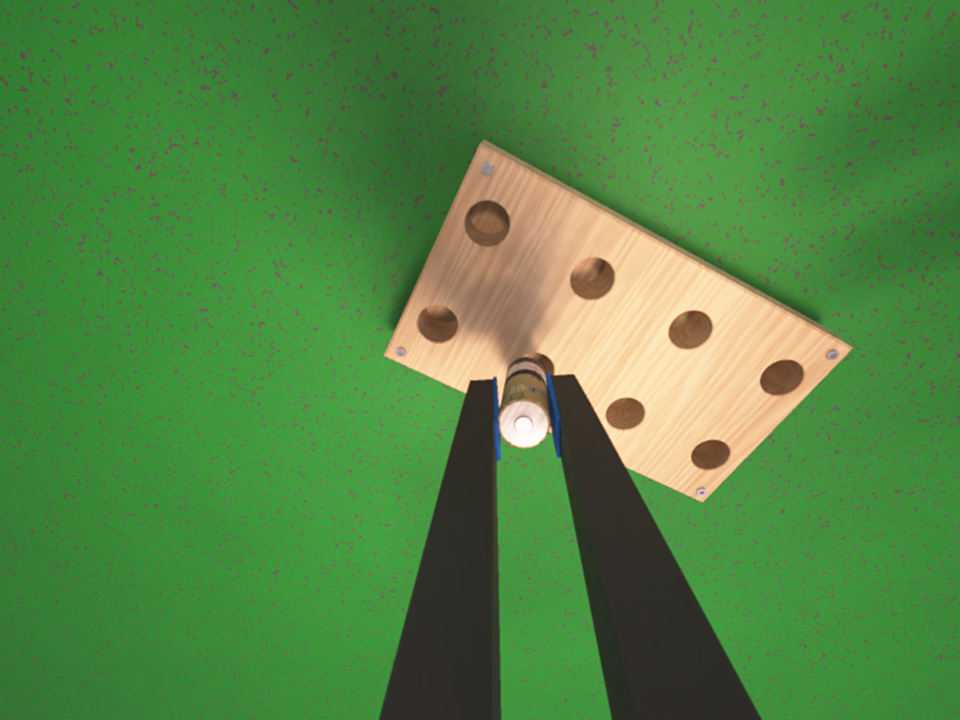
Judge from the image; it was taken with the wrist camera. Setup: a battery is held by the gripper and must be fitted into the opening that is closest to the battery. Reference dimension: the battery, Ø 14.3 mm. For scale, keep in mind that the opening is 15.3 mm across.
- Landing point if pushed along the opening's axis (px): (525, 365)
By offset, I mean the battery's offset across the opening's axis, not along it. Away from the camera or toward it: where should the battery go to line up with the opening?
Away from it
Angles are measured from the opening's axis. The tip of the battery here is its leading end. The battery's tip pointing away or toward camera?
away
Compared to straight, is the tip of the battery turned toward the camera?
No
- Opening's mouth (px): (534, 371)
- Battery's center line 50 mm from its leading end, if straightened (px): (528, 463)
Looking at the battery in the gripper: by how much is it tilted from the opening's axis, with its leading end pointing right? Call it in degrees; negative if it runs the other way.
0.8
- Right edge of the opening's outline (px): (554, 370)
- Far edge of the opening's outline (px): (535, 388)
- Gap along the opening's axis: 0.008 m
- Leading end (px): (525, 375)
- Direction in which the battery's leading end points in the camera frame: [0.10, -0.23, 0.97]
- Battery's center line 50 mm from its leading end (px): (523, 424)
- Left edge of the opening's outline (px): (514, 371)
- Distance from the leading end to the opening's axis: 0.004 m
